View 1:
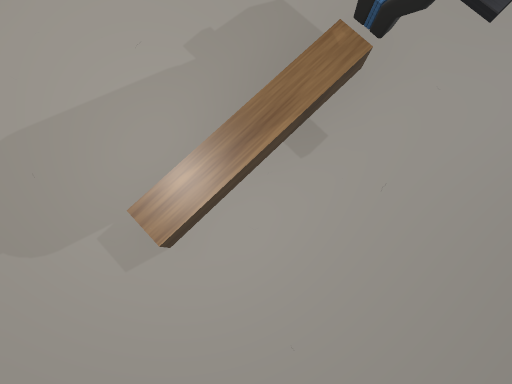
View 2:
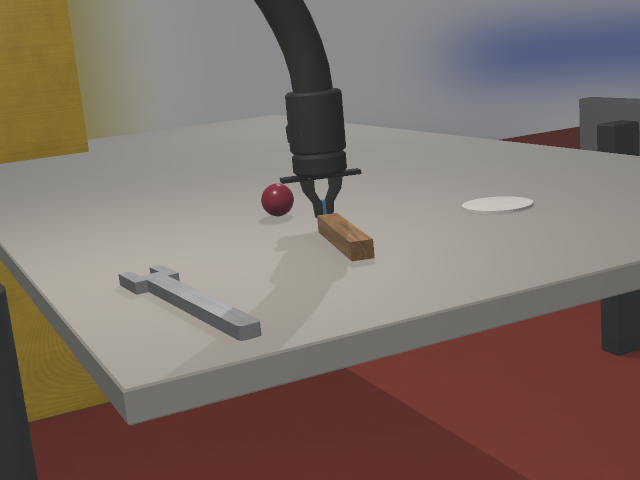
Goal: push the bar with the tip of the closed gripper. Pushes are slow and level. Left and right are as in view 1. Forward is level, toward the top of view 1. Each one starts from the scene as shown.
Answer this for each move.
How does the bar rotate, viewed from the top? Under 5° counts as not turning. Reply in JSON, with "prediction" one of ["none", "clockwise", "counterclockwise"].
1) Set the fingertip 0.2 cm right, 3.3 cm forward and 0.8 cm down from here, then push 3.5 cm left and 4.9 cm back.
{"prediction": "none"}
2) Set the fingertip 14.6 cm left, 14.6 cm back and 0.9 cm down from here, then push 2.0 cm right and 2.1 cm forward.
{"prediction": "none"}
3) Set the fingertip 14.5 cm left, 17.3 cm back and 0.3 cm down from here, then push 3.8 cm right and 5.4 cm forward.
{"prediction": "none"}
